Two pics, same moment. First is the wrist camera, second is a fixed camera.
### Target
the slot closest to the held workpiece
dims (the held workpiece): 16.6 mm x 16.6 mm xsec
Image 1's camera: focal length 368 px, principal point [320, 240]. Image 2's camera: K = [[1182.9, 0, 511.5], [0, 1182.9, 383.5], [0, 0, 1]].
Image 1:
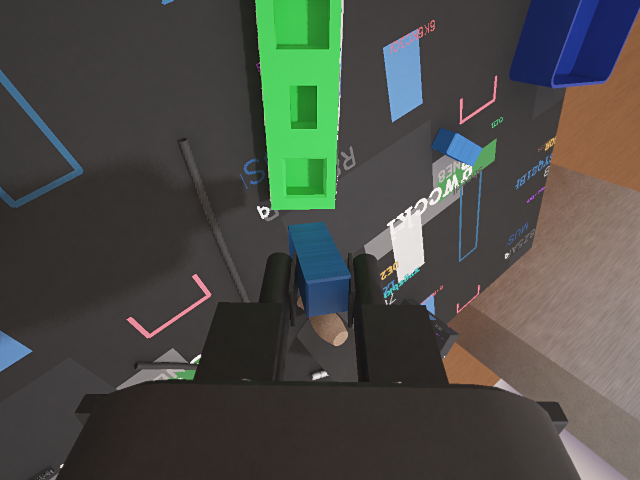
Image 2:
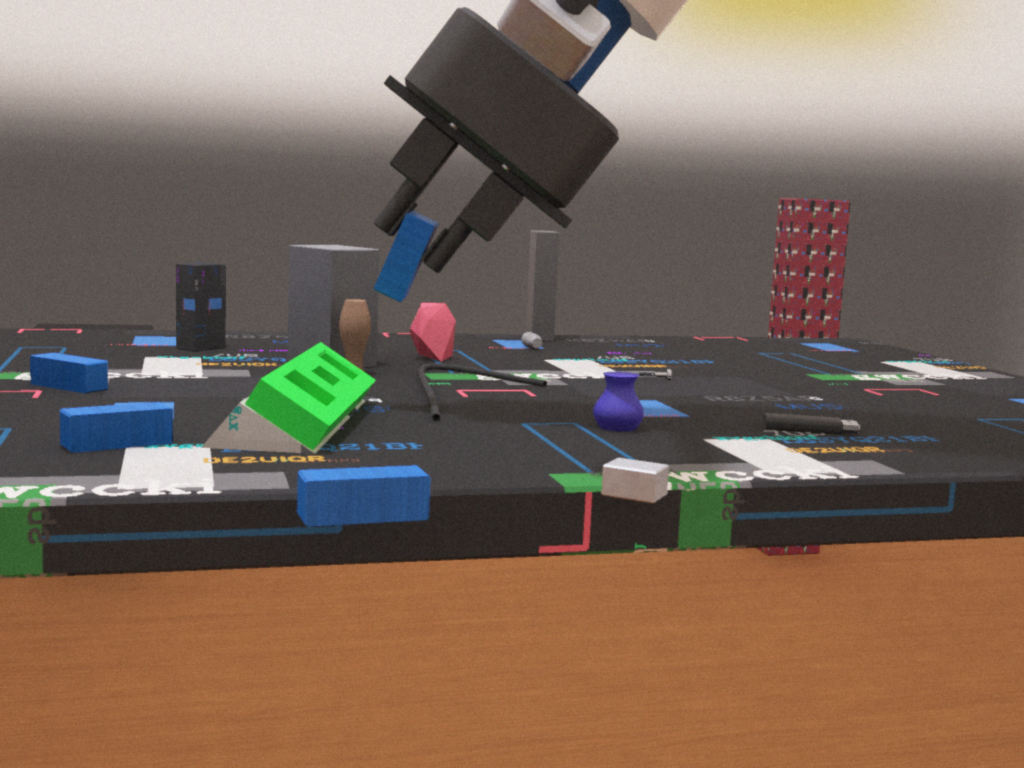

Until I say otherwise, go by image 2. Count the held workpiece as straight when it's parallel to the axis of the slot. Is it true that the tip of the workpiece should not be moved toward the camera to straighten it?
No
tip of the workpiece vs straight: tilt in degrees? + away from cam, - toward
+4°
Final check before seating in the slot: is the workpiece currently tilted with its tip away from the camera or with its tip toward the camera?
It is tilted with its tip 4° away from the camera.
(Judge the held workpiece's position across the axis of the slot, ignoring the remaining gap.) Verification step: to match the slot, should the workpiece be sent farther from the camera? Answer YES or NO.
NO
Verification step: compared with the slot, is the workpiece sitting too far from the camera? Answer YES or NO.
YES
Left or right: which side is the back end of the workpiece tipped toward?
Left
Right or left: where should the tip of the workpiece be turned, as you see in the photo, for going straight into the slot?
left
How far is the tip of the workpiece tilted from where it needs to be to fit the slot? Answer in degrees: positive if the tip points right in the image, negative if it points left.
+10°
